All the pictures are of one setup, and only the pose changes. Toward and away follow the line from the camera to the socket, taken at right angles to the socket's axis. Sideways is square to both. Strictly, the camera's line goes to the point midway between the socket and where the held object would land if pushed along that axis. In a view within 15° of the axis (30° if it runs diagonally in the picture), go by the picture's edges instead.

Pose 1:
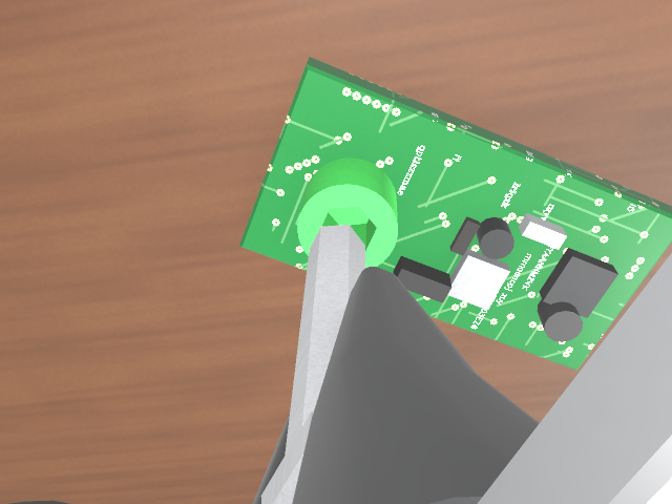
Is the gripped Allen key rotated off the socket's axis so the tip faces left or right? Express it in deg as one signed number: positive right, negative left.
-2
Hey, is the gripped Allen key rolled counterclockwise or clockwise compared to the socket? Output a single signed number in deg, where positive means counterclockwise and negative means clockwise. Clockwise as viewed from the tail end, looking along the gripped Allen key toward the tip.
-4
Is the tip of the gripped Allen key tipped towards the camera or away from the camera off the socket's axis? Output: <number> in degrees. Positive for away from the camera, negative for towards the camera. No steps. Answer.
0

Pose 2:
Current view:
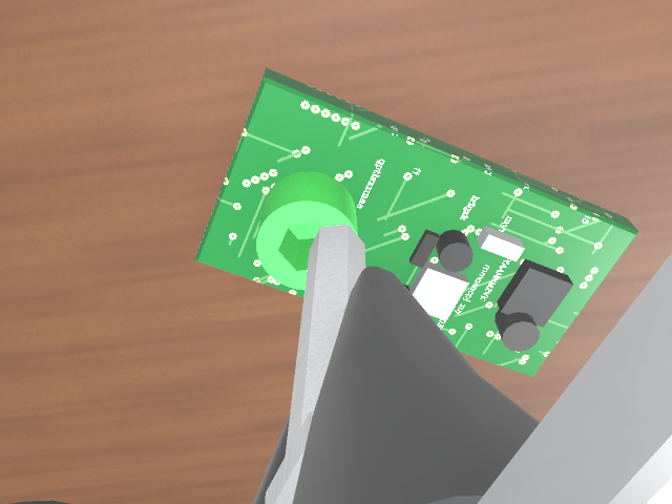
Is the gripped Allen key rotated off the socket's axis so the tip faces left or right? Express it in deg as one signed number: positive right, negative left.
2
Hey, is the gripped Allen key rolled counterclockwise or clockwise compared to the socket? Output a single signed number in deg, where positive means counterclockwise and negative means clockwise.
0
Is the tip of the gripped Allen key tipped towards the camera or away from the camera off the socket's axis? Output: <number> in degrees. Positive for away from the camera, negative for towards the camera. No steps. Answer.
1

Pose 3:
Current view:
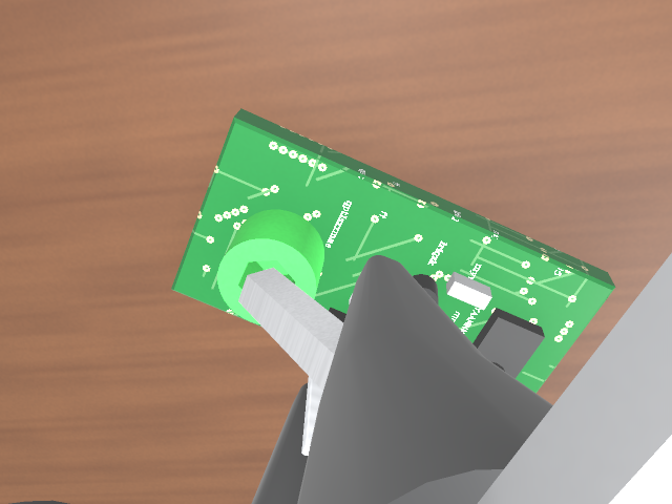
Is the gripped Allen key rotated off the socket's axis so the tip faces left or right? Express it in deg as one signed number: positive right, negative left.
-25
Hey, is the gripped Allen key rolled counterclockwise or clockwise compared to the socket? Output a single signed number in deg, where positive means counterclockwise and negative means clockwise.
0
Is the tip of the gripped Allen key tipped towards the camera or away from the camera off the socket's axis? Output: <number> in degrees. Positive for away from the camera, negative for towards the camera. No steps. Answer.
22

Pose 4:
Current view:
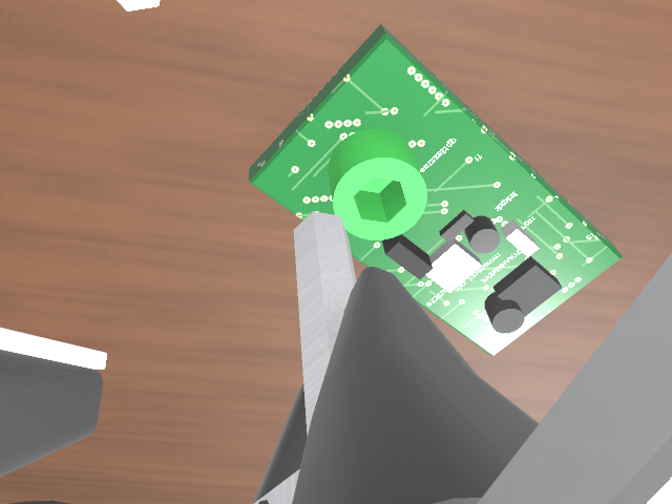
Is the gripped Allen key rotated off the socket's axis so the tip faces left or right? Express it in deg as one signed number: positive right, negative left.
0
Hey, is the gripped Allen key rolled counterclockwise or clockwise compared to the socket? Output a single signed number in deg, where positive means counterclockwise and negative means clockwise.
-2
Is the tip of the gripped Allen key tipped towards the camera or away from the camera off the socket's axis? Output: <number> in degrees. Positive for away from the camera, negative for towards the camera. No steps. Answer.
0

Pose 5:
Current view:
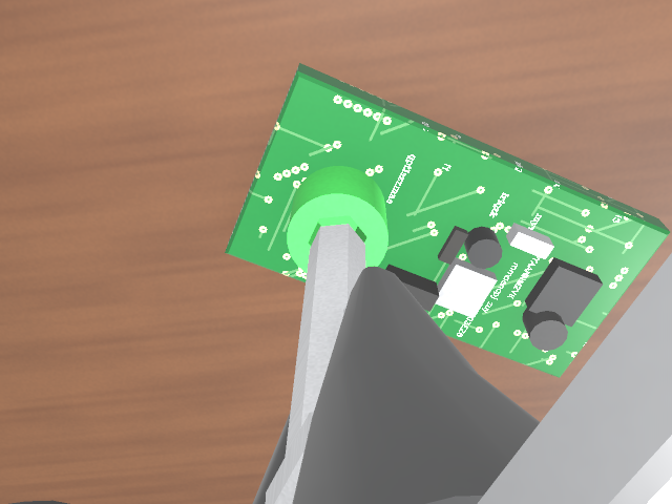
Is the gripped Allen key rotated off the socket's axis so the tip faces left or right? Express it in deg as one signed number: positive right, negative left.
0
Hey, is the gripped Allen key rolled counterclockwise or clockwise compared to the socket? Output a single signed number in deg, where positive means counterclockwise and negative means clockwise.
0
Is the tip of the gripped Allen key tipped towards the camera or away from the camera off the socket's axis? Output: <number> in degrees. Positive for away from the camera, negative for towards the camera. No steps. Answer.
0

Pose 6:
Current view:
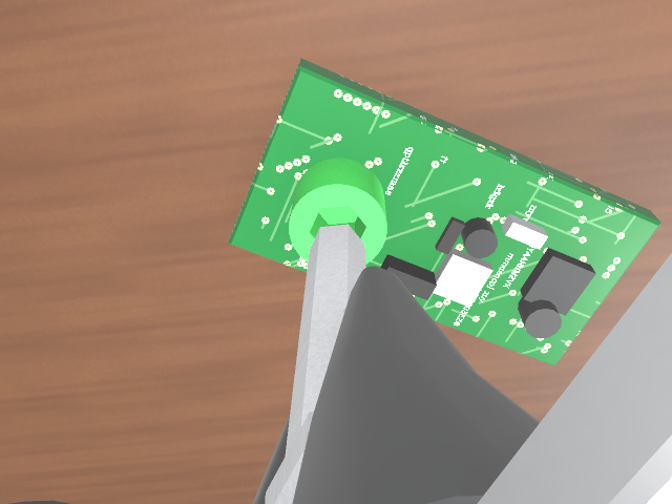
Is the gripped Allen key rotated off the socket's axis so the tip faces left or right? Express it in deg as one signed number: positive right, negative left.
0
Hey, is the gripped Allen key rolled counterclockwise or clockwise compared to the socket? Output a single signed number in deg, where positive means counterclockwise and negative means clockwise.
0
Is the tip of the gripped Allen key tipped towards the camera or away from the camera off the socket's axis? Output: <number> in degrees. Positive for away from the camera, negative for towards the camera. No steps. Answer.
0

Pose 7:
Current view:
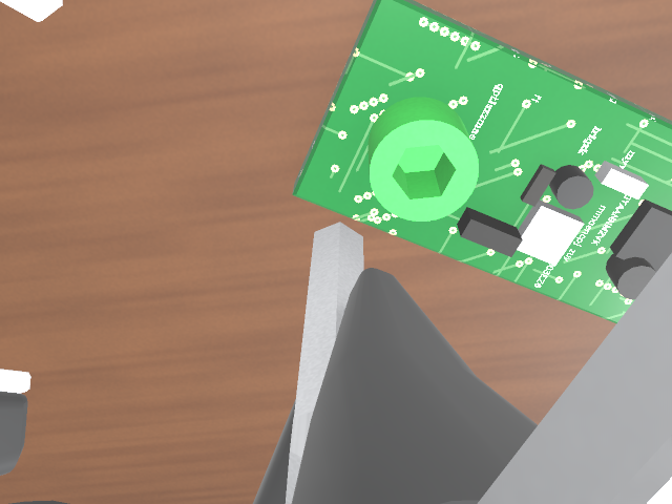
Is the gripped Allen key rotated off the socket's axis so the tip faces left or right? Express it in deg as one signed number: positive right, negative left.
0
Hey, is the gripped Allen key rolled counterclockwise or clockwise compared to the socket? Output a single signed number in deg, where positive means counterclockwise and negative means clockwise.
18
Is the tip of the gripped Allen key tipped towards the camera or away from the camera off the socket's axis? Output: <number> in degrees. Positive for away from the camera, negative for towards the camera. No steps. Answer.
0
